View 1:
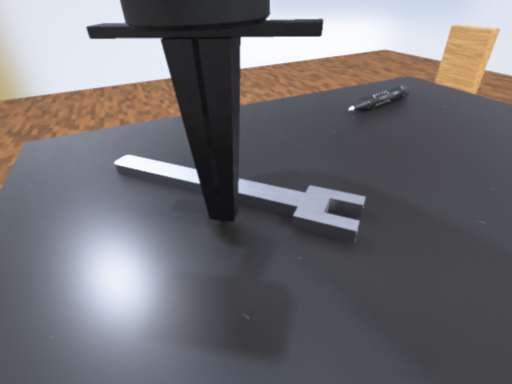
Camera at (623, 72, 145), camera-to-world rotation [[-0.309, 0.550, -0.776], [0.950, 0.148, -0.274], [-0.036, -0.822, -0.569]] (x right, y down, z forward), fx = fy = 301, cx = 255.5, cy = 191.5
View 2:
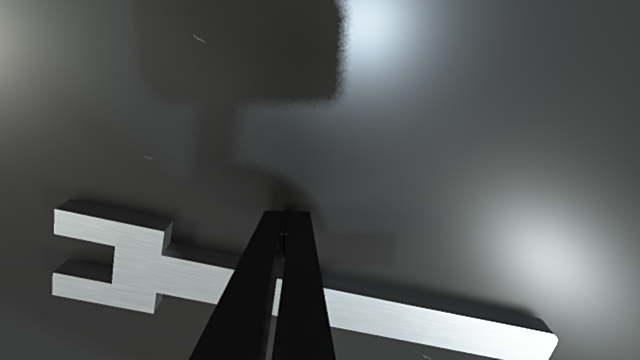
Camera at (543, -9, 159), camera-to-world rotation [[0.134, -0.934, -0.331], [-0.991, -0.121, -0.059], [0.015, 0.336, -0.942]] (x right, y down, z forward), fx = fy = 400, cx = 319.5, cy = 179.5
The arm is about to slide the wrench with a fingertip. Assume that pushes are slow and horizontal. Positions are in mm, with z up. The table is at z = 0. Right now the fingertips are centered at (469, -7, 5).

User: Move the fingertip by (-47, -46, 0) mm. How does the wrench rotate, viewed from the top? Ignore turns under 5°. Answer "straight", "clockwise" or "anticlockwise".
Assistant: clockwise
